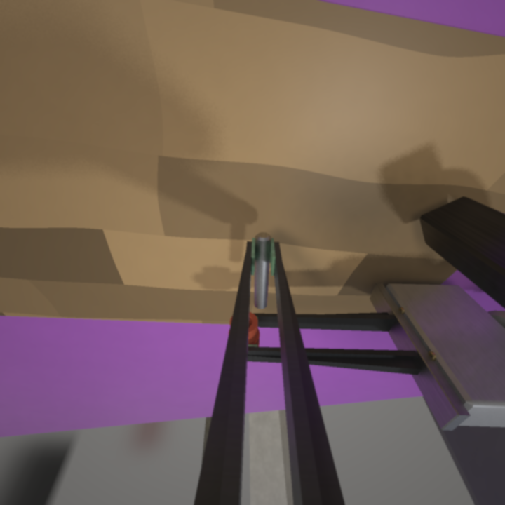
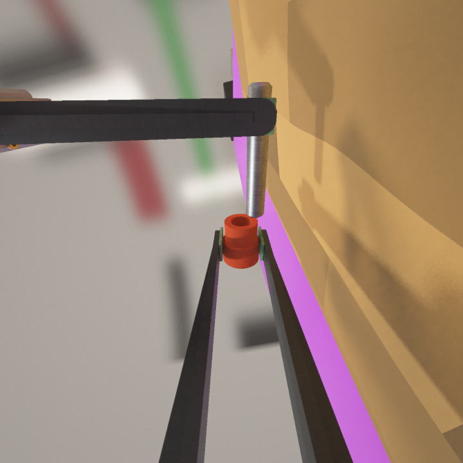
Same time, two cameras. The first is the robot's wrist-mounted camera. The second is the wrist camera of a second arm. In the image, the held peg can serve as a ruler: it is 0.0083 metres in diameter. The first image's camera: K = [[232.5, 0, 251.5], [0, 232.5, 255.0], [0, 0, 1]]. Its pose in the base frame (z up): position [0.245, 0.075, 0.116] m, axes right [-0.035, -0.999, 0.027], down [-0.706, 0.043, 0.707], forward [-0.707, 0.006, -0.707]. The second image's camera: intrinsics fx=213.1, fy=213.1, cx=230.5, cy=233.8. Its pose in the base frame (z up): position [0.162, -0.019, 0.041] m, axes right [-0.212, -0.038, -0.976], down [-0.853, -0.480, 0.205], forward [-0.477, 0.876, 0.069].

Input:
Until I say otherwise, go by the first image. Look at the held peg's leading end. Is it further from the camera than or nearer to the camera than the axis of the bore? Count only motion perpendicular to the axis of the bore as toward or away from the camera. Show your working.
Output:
The first image: tip at [260, 305], bore at [243, 321]
The second image: tip at [254, 215], bore at [241, 221]
Let g be the gap along the axis, d the offset away from the first image's camera, and s the offset to the right in the first image
s ≈ 10.3 mm
In the first image it looks 9.4 mm out along the axis: 0.64 g + 0.76 d - 0.04 s = 9.4
In the second image it looks 2.7 mm out along the axis: 0.88 g + 0.02 d - 0.47 s = 2.7
Solving: g = 8.4 mm, d = 5.8 mm
=> Further
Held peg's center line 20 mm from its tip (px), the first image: [261, 280]
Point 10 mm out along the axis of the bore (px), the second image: [241, 203]
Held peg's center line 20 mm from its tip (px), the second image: [256, 171]
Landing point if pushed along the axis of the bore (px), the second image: [254, 230]
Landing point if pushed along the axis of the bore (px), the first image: [260, 314]
